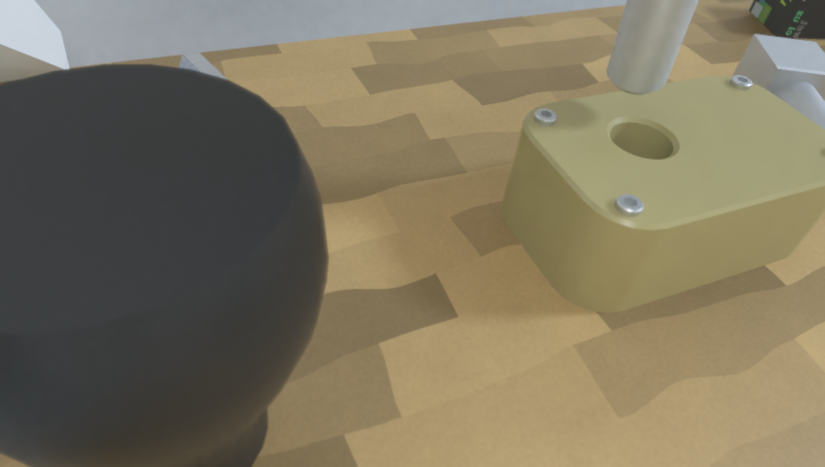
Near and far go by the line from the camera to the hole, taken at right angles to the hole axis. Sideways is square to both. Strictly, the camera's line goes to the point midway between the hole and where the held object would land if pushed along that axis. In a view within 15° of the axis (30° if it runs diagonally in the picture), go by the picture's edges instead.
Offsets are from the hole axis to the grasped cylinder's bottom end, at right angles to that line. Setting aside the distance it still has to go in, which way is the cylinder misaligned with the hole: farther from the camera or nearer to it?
Farther

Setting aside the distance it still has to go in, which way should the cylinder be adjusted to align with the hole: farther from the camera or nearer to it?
Nearer

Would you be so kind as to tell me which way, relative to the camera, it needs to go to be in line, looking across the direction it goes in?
Toward the camera

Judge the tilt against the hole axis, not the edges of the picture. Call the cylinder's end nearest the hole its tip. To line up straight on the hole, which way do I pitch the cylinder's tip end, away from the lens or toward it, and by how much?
Toward the lens, 7°

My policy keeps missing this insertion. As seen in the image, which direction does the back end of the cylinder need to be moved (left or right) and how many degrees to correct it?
Right, 2 degrees

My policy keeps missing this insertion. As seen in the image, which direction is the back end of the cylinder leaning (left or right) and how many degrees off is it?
Left, 2 degrees

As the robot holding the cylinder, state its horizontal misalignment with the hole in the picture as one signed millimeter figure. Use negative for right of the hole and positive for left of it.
+5.3 mm

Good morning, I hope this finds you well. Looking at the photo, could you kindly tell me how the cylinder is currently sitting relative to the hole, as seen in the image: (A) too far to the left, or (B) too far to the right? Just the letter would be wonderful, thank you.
A

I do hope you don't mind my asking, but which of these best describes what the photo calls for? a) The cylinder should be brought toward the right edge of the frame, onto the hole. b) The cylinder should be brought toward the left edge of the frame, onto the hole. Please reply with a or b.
a
